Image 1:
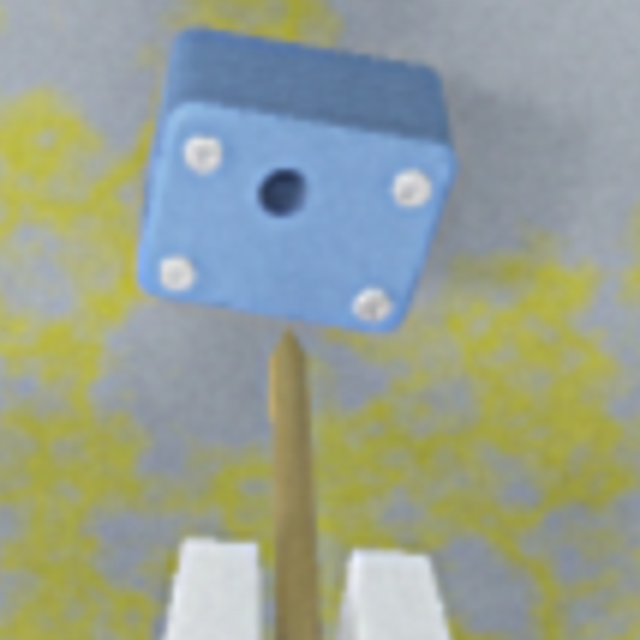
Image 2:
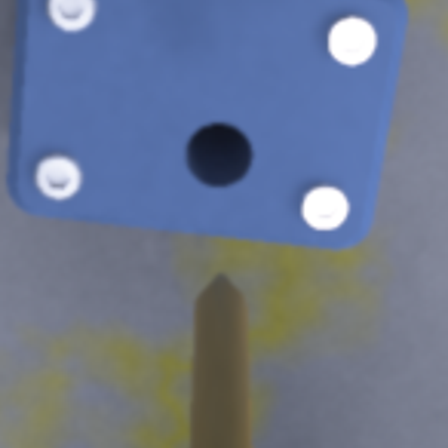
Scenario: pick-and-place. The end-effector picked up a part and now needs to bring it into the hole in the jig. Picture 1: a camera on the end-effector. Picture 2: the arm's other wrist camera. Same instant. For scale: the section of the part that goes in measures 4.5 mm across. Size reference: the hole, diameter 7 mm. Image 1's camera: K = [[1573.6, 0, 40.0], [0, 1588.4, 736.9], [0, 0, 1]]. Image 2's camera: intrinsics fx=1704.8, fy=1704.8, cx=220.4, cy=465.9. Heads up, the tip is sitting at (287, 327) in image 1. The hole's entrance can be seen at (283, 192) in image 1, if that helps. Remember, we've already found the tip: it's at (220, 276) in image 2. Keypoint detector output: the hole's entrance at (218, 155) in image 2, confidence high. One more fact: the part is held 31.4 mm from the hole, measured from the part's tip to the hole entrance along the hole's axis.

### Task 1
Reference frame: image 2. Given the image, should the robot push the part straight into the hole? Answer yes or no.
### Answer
Yes. It's lined up and straight, so slide it straight in.
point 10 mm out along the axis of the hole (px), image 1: (285, 232)
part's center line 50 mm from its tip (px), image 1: (298, 618)
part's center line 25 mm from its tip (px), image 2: (220, 410)
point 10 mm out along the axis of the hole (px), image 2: (218, 190)
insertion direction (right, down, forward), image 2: [0.00, -0.50, 0.87]
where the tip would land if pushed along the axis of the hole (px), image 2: (220, 153)
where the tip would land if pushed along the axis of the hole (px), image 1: (281, 194)
